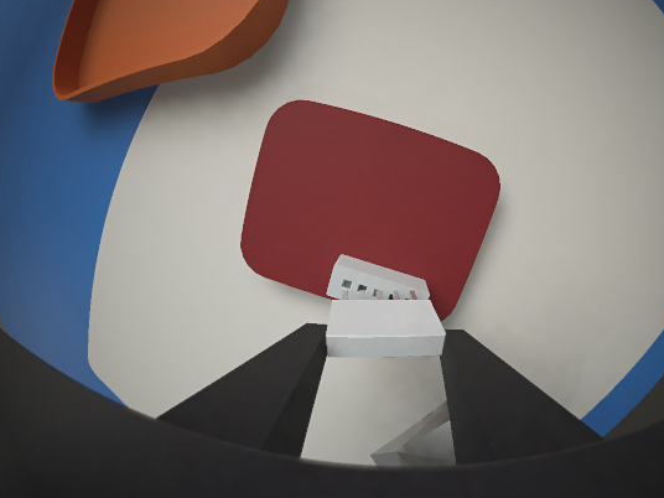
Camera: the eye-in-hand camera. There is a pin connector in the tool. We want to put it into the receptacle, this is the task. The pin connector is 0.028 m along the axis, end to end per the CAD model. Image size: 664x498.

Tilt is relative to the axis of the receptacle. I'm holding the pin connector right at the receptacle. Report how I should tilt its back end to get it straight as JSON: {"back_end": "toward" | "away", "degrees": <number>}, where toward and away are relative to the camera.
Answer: {"back_end": "toward", "degrees": 2}
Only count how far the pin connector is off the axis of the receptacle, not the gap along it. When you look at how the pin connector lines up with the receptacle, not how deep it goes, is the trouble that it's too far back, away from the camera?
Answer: No
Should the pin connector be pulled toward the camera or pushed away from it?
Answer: pushed
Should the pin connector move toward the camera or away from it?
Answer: away
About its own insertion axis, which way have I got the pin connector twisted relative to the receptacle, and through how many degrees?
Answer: Counterclockwise, through 16 degrees.
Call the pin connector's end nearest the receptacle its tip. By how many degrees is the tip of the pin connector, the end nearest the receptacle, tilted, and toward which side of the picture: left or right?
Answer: 6° to the left
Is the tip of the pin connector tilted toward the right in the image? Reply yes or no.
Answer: no
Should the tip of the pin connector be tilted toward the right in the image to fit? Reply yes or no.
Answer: yes
